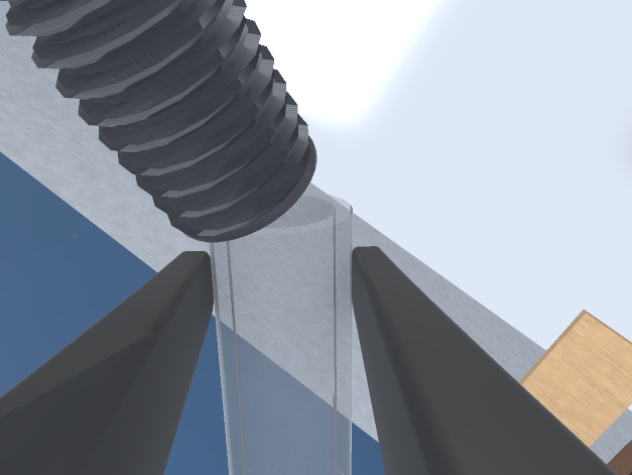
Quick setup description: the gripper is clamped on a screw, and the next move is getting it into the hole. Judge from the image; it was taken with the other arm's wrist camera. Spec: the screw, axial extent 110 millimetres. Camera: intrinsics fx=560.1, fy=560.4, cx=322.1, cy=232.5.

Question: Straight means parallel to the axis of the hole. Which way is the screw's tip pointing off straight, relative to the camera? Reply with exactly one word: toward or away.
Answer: away
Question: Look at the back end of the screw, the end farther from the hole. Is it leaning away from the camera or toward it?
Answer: Toward it
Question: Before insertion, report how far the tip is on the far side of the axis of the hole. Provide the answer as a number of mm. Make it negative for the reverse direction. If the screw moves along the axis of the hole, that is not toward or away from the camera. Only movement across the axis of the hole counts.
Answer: -32
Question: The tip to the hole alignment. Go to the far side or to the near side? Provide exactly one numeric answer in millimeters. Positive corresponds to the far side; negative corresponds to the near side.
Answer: 32
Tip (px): (245, 182)
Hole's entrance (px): (280, 209)
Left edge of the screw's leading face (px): (179, 207)
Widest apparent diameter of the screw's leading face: 149 px
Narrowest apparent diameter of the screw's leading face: 88 px
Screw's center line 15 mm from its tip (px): (179, 82)
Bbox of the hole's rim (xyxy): [224, 194, 335, 227]
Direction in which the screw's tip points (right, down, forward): [0.36, 0.62, 0.69]
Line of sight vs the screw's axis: 54.5°
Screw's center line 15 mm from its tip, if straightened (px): (237, 53)
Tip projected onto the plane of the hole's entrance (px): (251, 285)
